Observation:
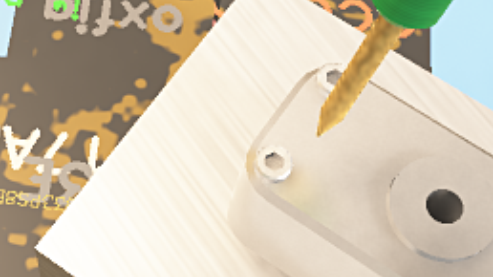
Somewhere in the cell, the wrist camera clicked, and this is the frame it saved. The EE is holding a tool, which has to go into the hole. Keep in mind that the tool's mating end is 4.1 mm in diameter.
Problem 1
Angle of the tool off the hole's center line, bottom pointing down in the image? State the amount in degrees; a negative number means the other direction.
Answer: 13

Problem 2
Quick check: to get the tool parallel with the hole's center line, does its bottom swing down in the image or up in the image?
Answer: up

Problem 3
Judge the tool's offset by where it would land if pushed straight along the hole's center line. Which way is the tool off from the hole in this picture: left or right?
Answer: left

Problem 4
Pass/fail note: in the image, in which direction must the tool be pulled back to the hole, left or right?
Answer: Right

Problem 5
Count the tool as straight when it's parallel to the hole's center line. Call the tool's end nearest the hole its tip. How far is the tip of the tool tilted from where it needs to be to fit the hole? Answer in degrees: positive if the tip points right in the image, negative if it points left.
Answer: -12°

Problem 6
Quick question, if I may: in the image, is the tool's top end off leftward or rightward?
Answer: It is off 12° rightward.

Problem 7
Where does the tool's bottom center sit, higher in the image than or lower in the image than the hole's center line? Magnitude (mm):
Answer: 10 mm higher

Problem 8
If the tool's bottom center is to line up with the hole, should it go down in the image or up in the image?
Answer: down

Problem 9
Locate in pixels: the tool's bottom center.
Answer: (317, 135)

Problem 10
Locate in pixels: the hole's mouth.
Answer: (444, 206)

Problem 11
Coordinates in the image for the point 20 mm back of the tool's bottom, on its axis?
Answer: (369, 55)

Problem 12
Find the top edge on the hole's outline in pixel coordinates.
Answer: (442, 188)

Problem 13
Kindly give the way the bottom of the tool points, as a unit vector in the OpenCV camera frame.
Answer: [-0.21, 0.55, 0.81]

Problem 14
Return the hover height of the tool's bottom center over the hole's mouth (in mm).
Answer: 6

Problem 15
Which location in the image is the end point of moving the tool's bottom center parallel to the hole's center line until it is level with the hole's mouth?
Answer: (310, 150)

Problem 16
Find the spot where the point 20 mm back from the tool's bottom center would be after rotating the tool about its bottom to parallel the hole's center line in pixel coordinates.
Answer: (348, 77)
